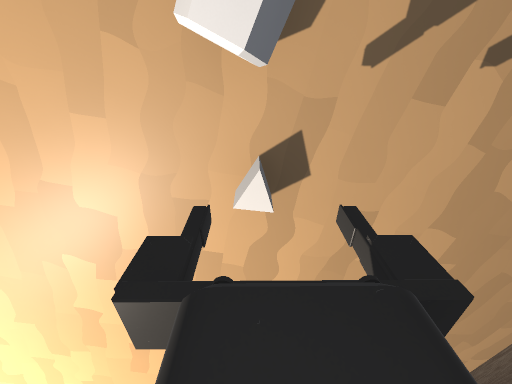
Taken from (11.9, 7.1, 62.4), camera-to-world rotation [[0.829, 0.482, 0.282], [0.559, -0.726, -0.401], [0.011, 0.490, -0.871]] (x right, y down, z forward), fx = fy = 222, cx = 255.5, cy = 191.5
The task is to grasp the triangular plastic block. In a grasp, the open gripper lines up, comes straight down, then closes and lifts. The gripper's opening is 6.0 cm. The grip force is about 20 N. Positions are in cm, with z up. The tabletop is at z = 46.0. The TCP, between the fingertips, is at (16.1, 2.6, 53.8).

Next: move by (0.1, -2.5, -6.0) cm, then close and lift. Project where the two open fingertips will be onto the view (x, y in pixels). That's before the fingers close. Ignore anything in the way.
(209, 191) and (288, 190)

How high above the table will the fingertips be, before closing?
1.8 cm

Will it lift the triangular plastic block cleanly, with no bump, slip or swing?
Yes.

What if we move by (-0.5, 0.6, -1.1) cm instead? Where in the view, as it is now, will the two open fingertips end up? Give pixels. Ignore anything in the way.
(211, 188) and (331, 188)

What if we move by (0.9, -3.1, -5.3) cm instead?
(213, 206) and (293, 206)

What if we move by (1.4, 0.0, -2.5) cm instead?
(239, 199) and (340, 199)

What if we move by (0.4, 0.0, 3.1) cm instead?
(205, 268) and (373, 267)
